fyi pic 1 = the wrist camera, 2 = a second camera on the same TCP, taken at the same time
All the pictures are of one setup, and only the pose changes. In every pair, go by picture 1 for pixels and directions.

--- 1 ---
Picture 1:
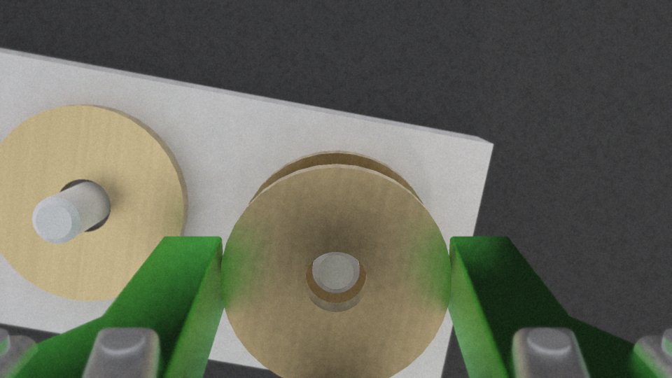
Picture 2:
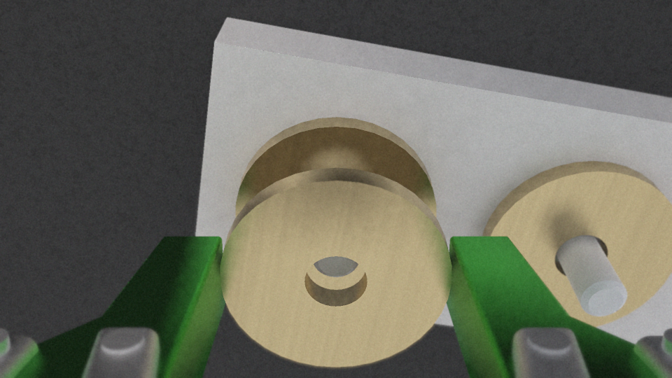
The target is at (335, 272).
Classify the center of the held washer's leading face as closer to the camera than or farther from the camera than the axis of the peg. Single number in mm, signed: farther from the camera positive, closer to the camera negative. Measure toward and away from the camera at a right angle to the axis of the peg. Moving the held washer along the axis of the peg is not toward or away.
0
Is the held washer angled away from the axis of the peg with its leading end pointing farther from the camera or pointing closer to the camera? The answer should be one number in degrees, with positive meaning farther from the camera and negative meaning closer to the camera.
0
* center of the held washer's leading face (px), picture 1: (335, 274)
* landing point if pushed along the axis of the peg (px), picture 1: (335, 272)

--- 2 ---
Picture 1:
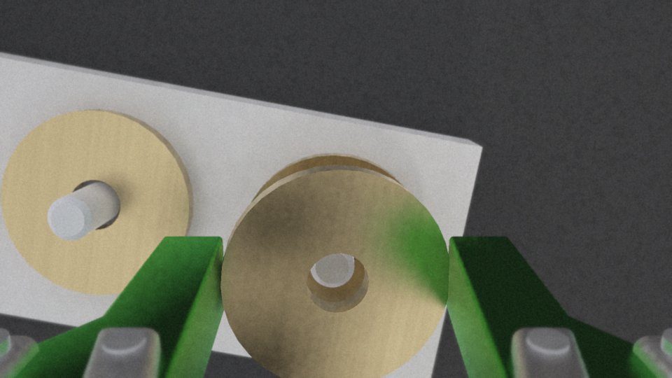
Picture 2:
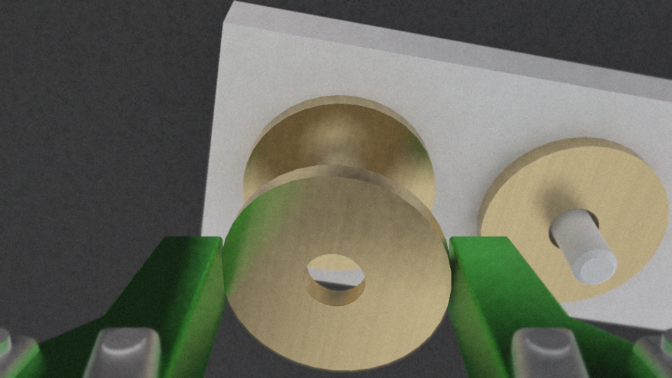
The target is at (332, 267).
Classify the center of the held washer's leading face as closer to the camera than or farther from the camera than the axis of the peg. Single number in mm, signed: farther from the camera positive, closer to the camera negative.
-1
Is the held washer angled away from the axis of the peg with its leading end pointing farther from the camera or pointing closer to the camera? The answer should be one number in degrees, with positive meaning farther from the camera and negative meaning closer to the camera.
-3
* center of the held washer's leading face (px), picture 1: (334, 273)
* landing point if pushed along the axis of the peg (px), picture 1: (335, 260)

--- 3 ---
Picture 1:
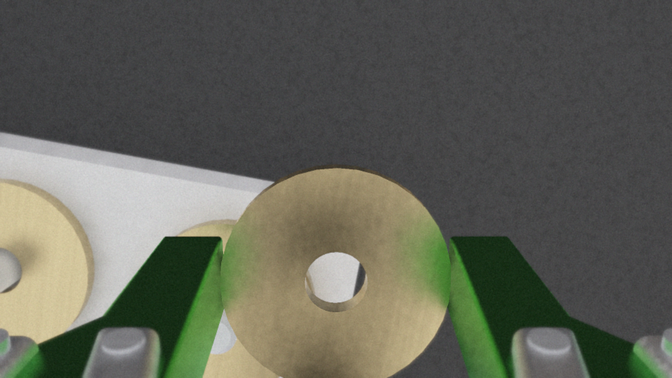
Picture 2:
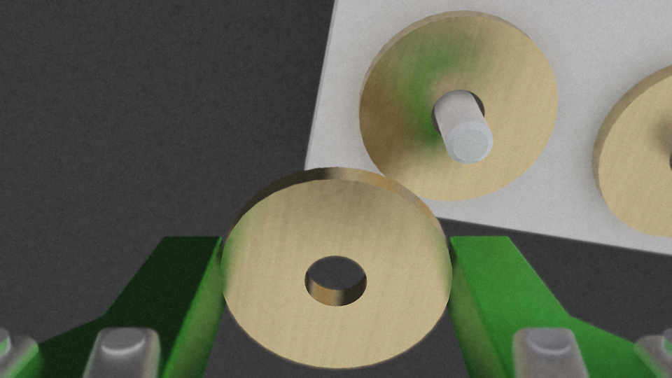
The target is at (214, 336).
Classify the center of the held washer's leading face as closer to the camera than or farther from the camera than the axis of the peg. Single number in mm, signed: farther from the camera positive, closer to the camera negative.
-21
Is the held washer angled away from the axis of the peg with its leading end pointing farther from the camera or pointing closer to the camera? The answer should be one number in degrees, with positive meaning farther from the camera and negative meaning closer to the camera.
+1
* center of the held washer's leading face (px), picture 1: (335, 274)
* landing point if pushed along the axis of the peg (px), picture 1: (335, 253)

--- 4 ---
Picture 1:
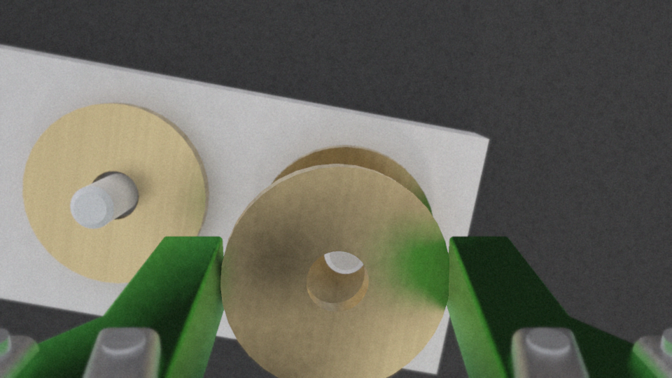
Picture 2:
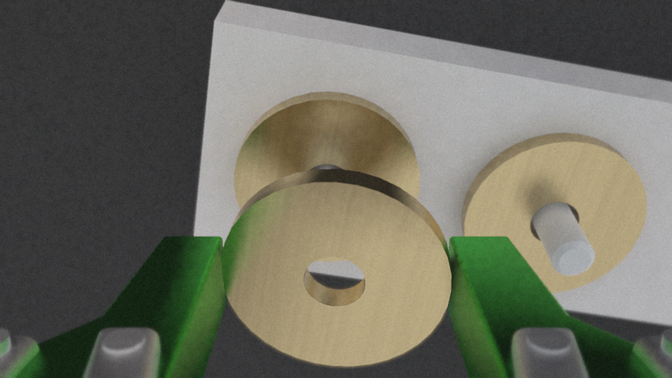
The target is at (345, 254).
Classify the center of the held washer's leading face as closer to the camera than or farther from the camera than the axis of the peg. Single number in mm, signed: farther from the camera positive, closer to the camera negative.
0
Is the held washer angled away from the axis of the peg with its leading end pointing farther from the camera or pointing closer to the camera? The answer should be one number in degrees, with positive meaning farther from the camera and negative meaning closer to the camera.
+1
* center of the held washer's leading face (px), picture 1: (334, 274)
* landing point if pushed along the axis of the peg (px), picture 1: (334, 253)

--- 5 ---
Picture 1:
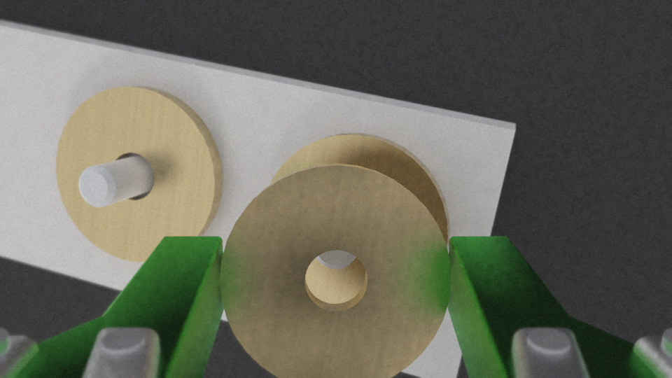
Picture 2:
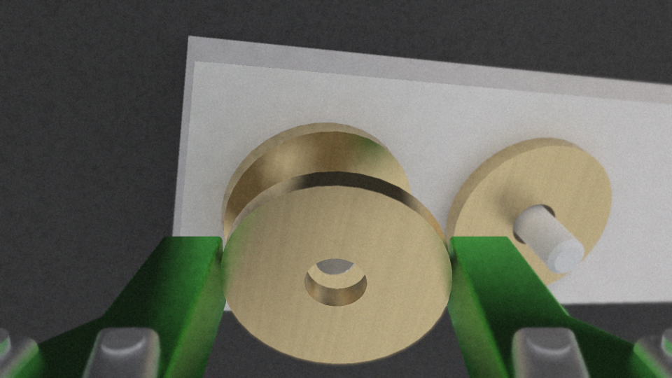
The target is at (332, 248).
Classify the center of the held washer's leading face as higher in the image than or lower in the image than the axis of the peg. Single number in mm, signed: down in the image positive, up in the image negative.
+3
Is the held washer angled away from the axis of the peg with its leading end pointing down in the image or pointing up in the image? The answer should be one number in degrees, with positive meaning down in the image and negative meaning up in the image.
+4
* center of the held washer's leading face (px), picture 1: (335, 274)
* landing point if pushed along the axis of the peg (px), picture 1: (343, 265)

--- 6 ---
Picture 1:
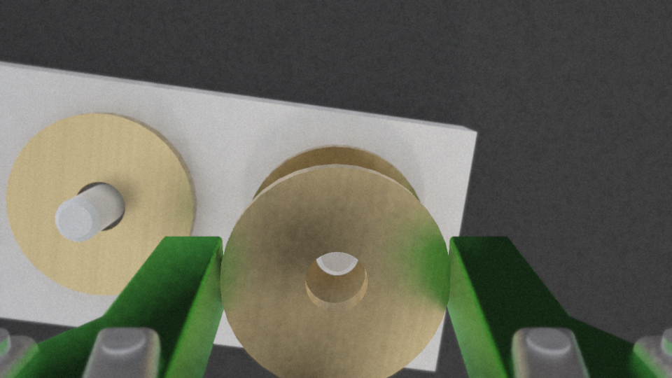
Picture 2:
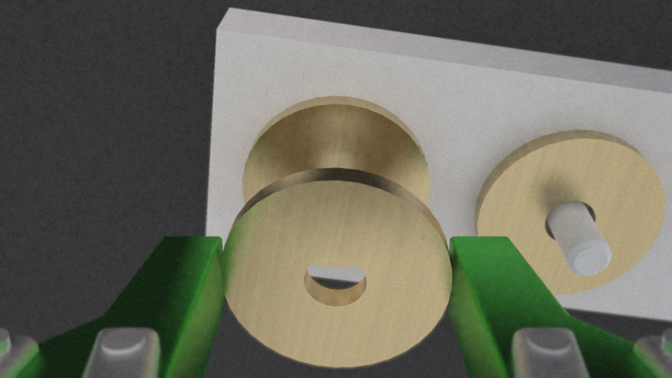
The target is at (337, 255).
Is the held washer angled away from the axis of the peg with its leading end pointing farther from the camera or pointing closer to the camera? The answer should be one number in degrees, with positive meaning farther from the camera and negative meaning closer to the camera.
0
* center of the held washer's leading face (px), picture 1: (335, 274)
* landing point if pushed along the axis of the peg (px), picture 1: (334, 255)
